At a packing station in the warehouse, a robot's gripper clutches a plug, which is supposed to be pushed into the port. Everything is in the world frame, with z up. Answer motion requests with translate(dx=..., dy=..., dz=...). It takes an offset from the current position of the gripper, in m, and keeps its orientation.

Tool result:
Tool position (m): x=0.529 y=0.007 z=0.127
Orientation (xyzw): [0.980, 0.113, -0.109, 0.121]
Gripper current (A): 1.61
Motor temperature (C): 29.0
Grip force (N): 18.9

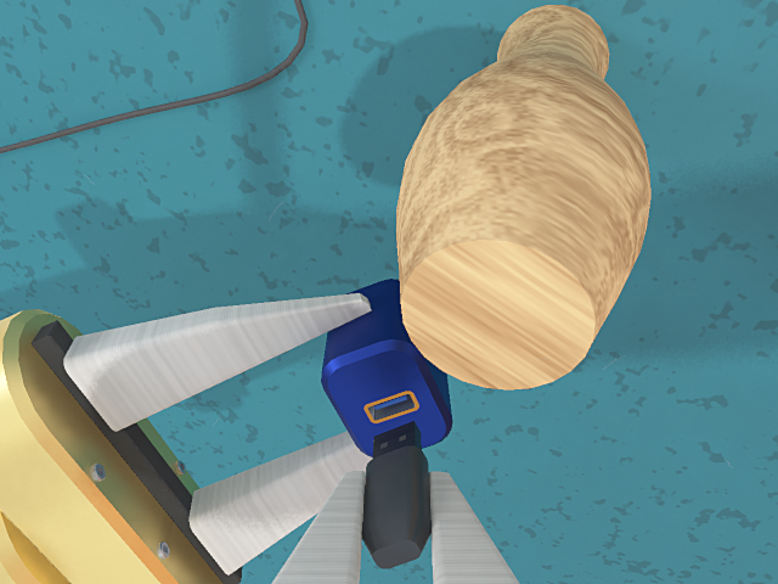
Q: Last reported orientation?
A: [0.980, 0.113, -0.109, 0.121]

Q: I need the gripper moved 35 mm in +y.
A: translate(dx=0.000, dy=0.035, dz=0.000)
